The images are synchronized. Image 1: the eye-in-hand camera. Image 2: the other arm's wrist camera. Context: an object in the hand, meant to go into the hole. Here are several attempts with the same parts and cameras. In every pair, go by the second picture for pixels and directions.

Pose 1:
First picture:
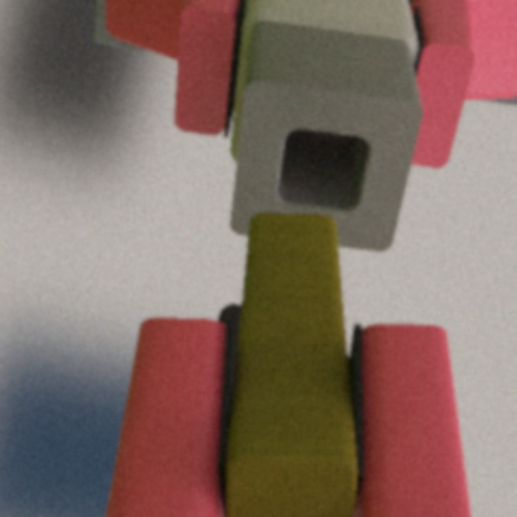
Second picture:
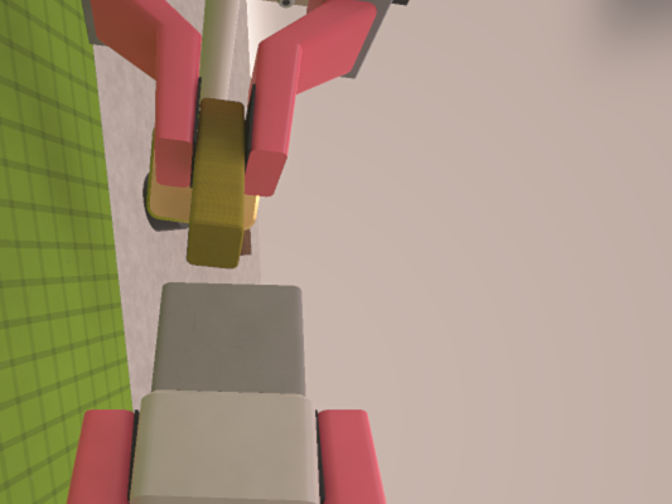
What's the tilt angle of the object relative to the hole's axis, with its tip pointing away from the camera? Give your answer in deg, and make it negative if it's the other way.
-7
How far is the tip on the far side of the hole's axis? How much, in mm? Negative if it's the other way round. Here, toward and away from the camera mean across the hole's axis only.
-1.9
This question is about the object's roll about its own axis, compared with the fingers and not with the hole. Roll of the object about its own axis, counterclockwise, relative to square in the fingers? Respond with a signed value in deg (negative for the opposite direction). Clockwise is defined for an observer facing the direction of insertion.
0
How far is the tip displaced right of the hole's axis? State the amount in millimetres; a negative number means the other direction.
-4.5

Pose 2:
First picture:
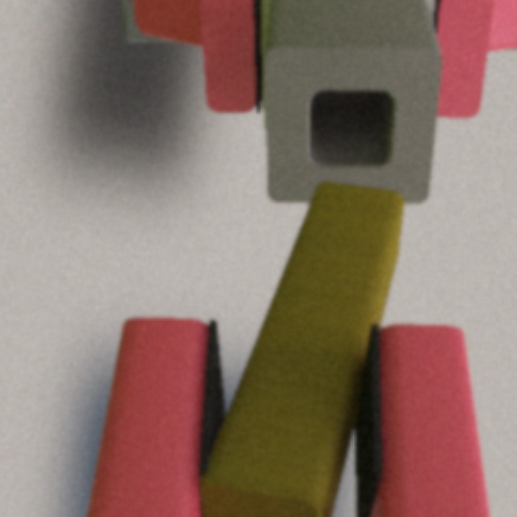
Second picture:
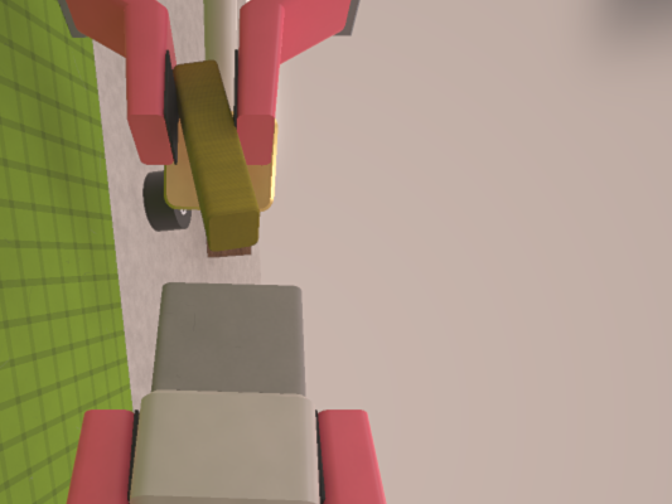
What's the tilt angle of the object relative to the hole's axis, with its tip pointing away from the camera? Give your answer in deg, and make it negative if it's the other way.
3
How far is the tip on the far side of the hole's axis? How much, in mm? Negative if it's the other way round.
0.0
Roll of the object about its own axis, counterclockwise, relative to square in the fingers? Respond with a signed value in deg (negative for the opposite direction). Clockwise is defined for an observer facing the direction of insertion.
1
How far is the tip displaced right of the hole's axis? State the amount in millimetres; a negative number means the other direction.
0.0

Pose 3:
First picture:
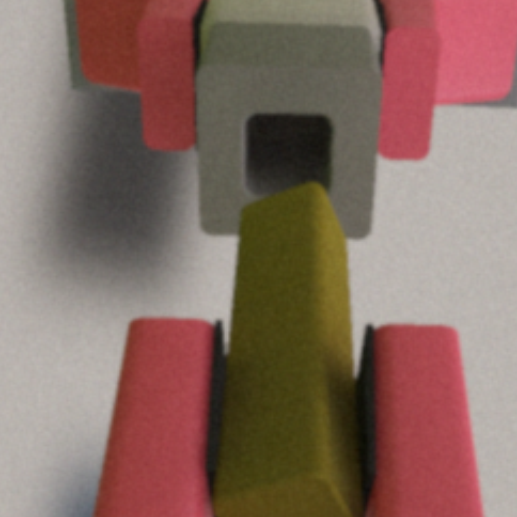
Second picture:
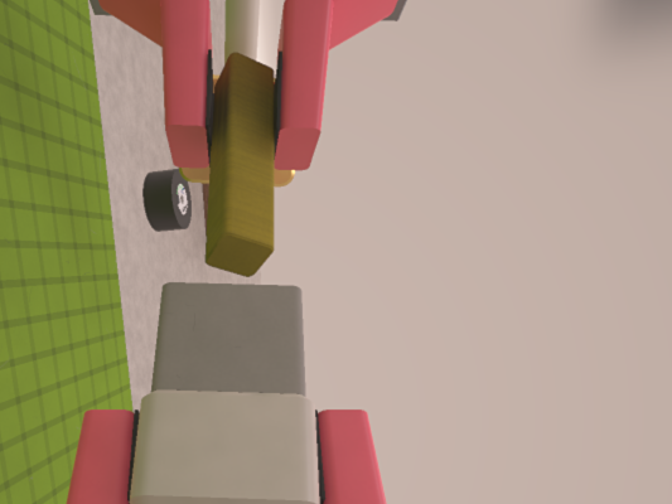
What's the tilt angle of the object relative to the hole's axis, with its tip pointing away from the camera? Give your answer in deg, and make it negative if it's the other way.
7
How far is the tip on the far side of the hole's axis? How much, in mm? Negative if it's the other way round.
-4.2
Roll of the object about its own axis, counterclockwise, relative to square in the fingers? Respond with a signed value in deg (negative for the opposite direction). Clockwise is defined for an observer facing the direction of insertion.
24
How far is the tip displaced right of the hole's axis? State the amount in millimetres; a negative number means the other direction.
1.3

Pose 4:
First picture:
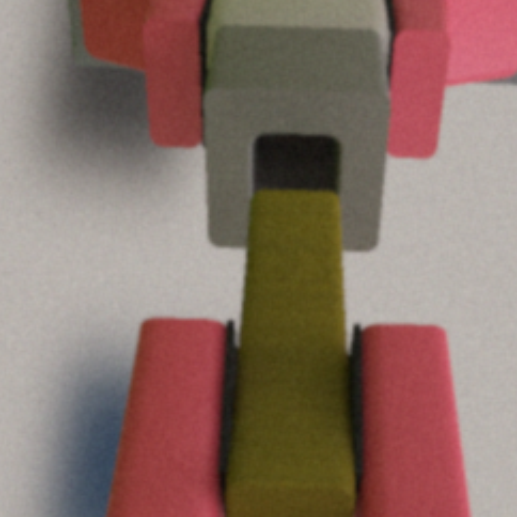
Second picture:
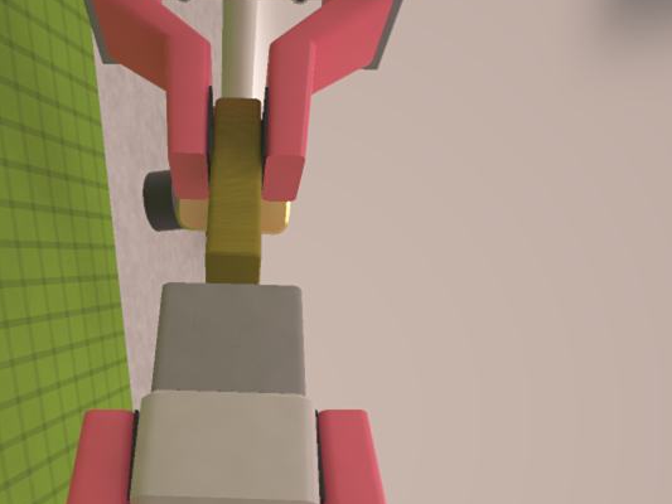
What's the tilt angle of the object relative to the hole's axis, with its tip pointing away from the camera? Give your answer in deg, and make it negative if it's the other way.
0
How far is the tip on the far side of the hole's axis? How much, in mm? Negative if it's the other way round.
0.0
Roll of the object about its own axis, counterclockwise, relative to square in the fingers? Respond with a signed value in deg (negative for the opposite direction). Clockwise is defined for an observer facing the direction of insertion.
0
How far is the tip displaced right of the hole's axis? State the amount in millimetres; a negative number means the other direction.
0.0
